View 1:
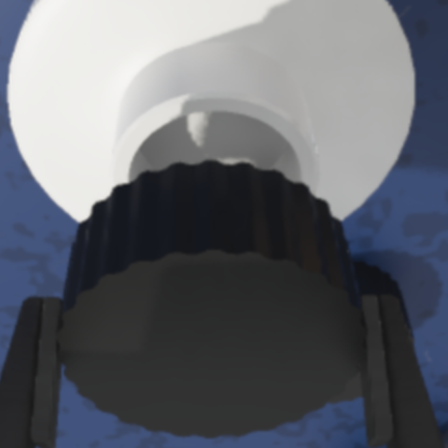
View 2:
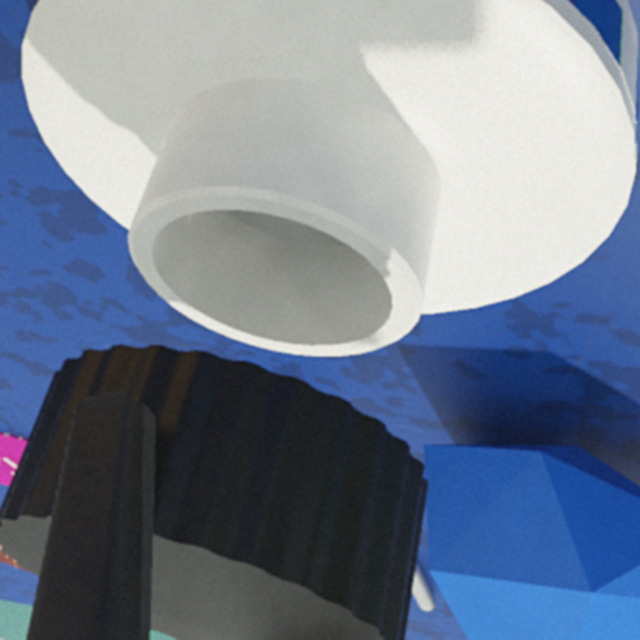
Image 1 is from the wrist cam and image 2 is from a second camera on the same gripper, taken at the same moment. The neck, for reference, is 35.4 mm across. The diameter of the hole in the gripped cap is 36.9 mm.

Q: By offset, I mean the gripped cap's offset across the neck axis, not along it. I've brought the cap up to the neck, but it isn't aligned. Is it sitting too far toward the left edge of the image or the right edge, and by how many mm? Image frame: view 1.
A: The left edge, 1.1 mm
